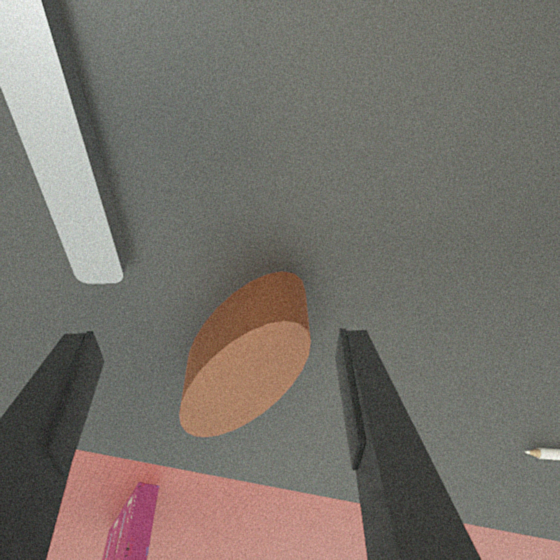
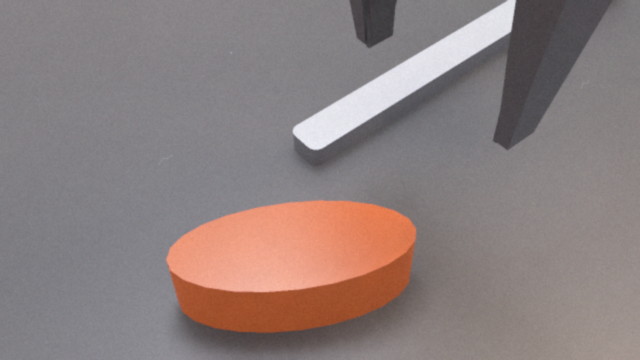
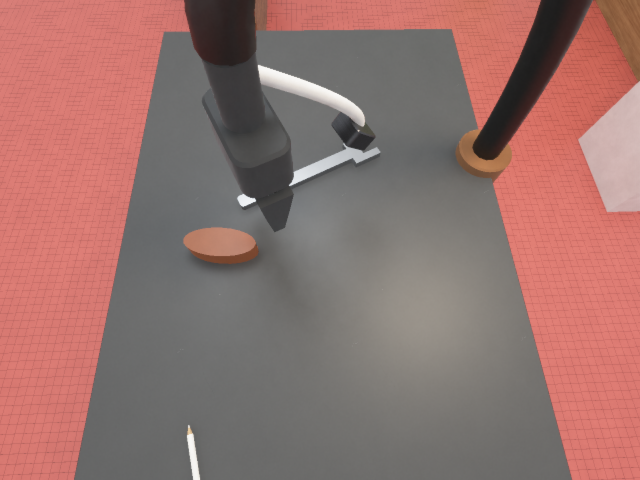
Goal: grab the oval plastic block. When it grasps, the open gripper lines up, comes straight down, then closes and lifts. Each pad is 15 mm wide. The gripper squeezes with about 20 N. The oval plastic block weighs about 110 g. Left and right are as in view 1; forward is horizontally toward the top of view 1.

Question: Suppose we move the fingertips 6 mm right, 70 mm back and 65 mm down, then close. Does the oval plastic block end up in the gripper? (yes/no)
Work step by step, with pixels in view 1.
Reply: Open fingertips: (180, 336) and (322, 335)
Their height above the table: 9 mm
Way in: clear.
The fingers overlap it by 23 mm from their tips.
Width at the pads: 52 mm
Once gripped, the pads press on it about 10° from head-on.
Weight: about 110 g
Center of mass: (240, 360), 12 mm horizontally from the middle of where it's gripped
The pads can hold that.
Answer: yes
